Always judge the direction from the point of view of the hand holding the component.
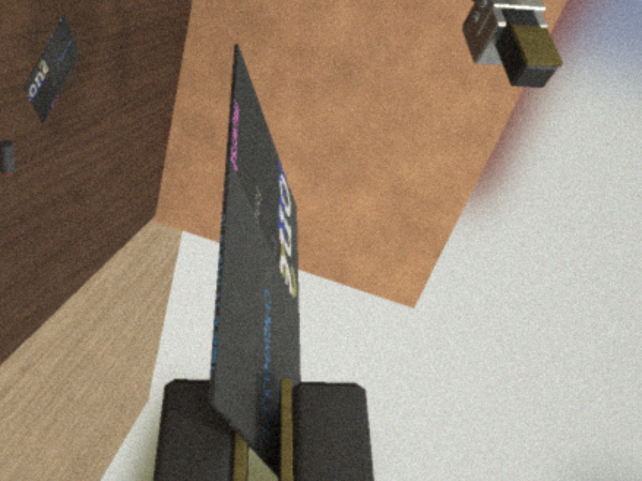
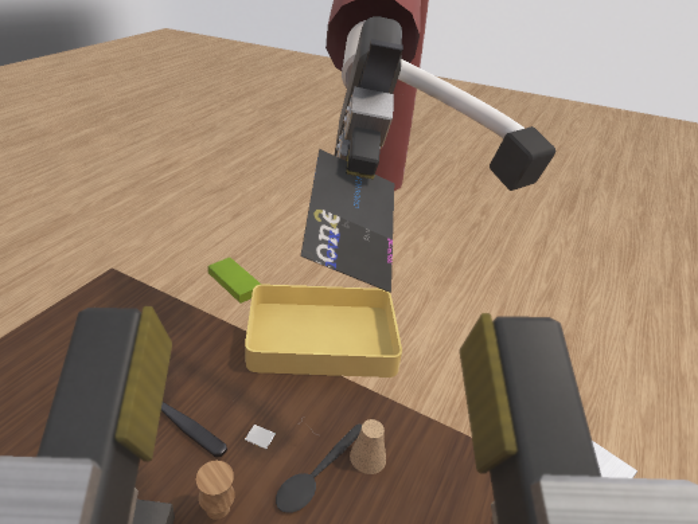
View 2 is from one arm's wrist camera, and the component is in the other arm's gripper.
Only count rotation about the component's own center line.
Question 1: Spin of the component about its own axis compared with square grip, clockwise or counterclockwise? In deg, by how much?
Counterclockwise, 17°
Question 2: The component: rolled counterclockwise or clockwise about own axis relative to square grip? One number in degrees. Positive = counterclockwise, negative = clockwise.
17
